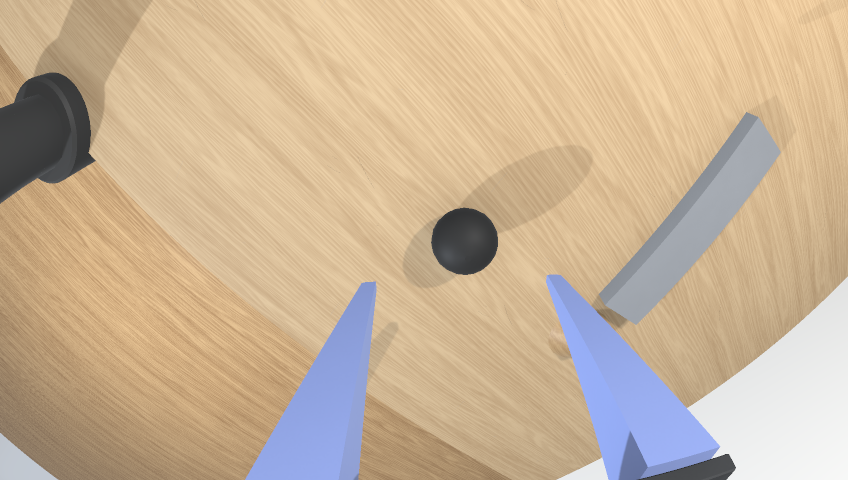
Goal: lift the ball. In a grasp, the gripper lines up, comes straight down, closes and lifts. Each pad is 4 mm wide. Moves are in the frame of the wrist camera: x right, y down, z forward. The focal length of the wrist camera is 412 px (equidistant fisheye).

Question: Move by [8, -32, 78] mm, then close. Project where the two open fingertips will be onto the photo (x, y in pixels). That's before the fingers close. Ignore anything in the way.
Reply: [403, 219] and [522, 215]

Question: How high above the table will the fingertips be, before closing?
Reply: 25 mm

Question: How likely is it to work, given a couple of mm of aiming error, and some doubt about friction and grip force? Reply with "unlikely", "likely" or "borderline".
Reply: unlikely

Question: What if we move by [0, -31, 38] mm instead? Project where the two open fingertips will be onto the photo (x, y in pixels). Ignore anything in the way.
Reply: [384, 217] and [525, 212]

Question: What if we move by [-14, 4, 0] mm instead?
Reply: [344, 293] and [515, 287]

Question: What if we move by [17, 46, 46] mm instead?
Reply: [418, 358] and [549, 350]
